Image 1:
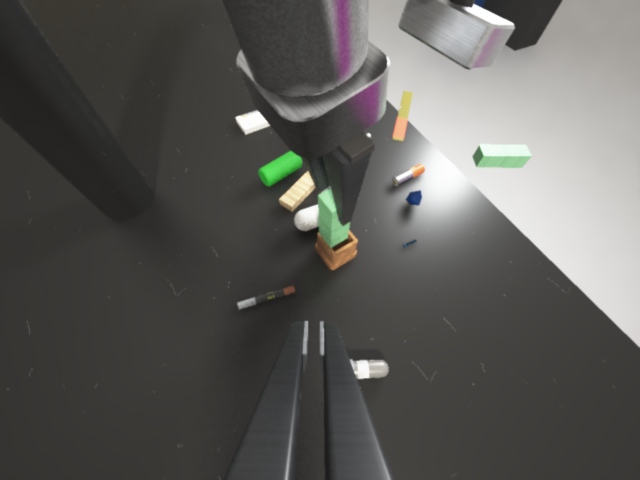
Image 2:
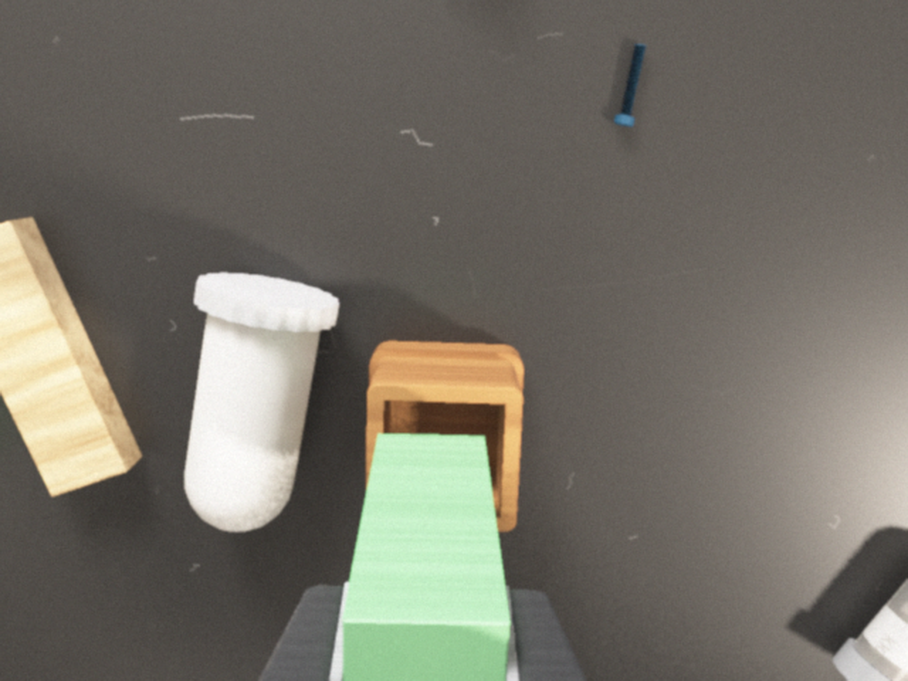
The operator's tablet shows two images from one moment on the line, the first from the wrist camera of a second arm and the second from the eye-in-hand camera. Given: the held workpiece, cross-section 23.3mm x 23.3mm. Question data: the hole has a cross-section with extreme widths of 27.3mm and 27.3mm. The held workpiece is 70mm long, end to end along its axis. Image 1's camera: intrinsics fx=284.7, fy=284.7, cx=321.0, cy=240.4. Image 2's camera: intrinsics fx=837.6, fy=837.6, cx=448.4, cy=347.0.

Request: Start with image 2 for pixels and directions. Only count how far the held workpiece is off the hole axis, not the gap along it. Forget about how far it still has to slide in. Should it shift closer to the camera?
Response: Yes
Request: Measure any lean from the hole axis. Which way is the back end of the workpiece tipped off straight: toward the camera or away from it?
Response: The back end is tipped away from the camera.
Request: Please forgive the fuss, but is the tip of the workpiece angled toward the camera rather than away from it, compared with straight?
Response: Yes
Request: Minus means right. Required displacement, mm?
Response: -2.6 mm
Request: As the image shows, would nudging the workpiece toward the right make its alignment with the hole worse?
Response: No
